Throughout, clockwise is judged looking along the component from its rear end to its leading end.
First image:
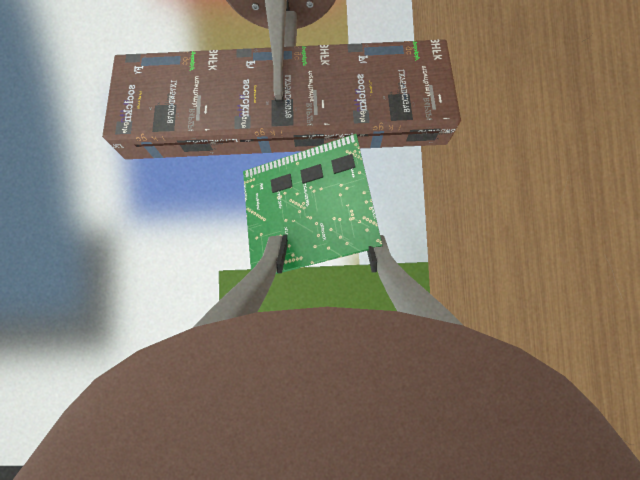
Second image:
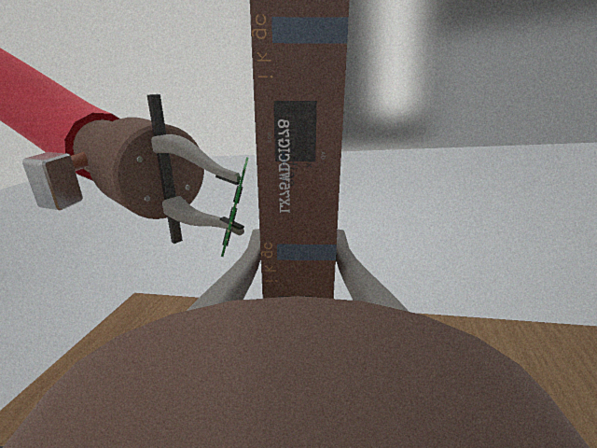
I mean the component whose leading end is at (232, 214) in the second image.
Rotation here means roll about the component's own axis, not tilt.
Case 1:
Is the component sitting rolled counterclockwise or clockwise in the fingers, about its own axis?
counterclockwise
